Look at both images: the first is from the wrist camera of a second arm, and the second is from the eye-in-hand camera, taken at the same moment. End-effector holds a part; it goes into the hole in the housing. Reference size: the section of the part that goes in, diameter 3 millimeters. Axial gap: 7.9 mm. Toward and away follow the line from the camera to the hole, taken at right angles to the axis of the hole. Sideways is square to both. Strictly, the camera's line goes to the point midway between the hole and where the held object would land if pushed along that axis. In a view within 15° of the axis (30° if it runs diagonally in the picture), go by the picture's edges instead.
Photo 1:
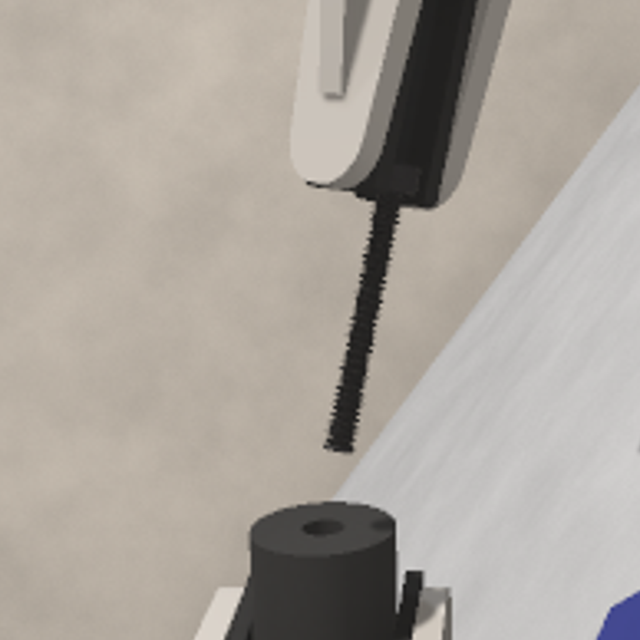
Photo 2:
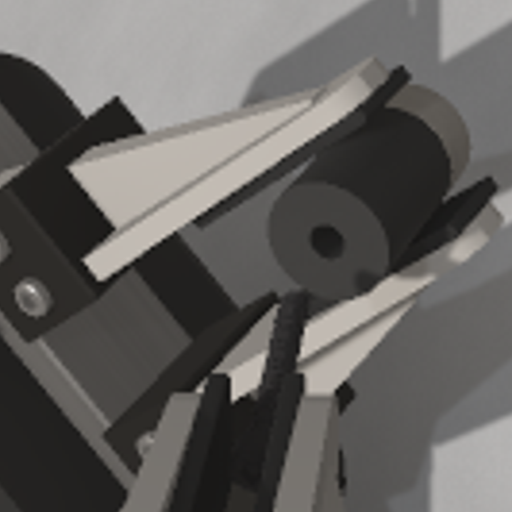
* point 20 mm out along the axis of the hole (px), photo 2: (237, 349)
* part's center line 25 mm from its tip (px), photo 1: (393, 179)
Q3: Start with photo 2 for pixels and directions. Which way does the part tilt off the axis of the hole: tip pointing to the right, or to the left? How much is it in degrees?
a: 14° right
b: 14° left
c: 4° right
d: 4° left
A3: b
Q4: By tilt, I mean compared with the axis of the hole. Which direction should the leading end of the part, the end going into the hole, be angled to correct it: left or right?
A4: right
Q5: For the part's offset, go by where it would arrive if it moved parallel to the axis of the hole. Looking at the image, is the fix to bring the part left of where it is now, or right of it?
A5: The fix is to bring it left.
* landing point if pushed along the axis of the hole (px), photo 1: (340, 533)
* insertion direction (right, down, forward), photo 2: [0.35, -0.32, 0.88]
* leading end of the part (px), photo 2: (295, 302)
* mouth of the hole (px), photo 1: (323, 527)
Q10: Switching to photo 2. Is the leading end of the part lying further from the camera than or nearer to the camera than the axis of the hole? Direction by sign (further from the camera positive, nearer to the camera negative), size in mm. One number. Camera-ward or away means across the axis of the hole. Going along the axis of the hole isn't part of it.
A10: 1.9
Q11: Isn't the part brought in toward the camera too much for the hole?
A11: No
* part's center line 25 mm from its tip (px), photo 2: (258, 460)
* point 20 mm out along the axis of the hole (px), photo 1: (317, 315)
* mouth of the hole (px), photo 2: (327, 242)
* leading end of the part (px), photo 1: (338, 450)
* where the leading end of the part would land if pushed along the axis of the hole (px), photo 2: (328, 262)
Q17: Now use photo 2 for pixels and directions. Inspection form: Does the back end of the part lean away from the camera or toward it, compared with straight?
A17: The back end leans 12° toward the camera.
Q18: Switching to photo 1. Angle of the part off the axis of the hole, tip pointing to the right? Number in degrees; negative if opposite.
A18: -13
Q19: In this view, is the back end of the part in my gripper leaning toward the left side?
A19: No
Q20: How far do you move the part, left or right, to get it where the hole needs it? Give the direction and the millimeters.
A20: 1.5 mm left
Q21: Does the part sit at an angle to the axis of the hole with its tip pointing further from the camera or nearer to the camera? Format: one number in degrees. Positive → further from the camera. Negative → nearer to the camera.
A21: -13
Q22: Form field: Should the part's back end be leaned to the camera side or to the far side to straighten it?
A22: The back end should be leaned 13° to the camera side.
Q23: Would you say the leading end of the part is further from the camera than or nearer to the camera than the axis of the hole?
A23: nearer
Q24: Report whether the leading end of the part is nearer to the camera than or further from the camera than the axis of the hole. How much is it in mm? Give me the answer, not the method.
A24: nearer, 1.8 mm
